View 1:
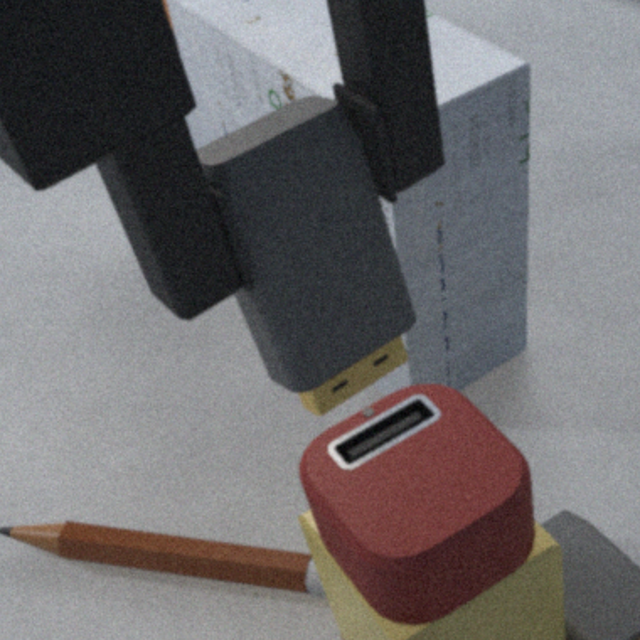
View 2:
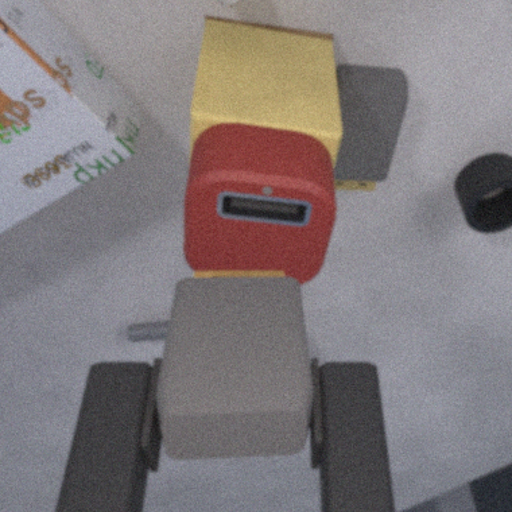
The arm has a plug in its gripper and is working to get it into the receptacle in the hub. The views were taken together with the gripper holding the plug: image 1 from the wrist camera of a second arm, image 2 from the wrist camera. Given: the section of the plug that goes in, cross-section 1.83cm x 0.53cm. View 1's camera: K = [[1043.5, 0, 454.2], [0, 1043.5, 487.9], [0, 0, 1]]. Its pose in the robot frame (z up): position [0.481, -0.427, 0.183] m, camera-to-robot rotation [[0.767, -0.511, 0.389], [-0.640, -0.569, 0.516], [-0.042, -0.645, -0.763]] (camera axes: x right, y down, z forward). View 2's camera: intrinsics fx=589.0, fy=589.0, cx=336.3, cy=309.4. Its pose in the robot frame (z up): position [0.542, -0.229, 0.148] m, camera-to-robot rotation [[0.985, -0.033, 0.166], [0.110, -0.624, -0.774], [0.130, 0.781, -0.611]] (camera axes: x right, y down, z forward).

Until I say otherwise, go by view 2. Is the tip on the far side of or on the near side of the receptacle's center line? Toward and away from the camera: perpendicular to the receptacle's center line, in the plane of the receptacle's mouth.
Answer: Far side
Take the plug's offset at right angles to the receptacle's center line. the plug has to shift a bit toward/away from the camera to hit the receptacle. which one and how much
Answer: toward, 3.7 mm
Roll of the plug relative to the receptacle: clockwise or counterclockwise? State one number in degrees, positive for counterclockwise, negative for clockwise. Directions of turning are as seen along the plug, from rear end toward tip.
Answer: +7
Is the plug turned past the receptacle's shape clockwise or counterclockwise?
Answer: counterclockwise
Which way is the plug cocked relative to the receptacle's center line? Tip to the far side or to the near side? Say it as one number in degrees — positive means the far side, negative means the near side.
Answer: +15
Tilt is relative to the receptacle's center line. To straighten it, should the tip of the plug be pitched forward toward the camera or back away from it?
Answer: The tip should be pitched forward toward the camera.
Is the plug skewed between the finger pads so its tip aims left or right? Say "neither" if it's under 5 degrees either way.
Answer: neither
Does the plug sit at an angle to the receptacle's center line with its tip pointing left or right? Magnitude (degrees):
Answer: Left, 1 degree
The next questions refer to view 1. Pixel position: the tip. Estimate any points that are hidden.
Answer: (357,383)
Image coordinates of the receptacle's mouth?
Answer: (384,431)
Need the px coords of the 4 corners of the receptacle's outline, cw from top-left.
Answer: (332,447), (419,397), (436,415), (348,466)
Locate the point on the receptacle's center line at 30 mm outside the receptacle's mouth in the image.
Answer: (354,304)
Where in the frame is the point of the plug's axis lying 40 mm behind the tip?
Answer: (269,144)
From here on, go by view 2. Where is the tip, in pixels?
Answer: (239,281)
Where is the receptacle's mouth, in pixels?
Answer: (264,209)
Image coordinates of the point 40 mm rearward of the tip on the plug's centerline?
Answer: (236,424)
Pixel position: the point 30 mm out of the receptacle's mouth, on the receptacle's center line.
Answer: (262,315)
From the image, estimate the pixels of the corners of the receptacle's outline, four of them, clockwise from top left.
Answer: (222,194), (307,204), (303,223), (221,213)
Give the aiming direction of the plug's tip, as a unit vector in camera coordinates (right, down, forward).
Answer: [-0.12, -0.58, 0.80]
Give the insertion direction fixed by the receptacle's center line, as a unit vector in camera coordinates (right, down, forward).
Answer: [-0.06, -0.78, 0.63]
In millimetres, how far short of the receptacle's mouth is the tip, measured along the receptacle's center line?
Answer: 18.4 mm
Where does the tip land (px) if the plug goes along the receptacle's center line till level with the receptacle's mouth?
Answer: (243,220)
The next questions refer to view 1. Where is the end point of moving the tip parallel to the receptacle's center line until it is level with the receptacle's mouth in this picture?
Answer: (375,456)
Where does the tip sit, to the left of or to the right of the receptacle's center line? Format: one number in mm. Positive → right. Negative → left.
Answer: -2.6
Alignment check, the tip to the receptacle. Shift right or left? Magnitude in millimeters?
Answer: Right, 2.6 mm
